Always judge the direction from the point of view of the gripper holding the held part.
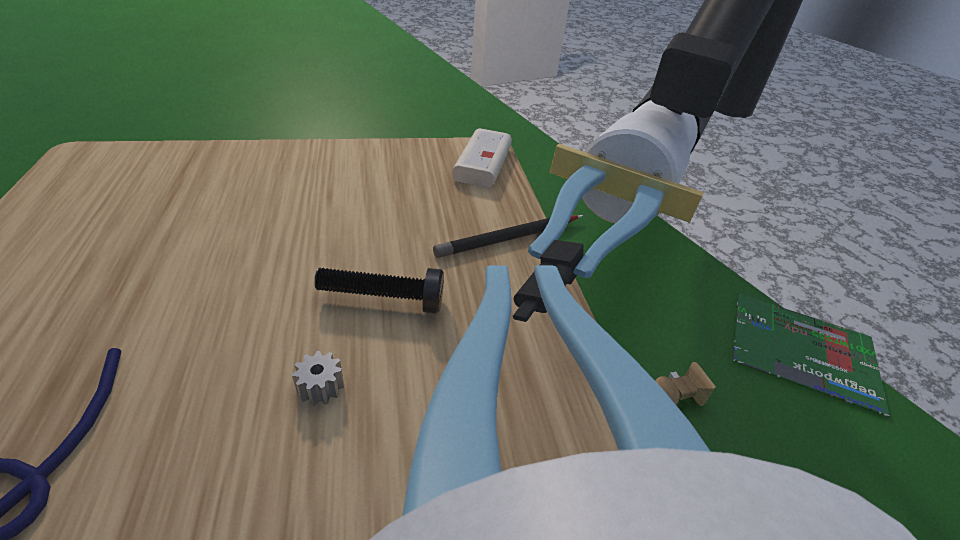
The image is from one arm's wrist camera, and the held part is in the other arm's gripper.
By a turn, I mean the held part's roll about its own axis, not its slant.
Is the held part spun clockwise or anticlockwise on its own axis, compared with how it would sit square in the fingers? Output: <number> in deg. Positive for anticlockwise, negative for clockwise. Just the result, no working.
-15.6
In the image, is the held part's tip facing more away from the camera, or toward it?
Toward
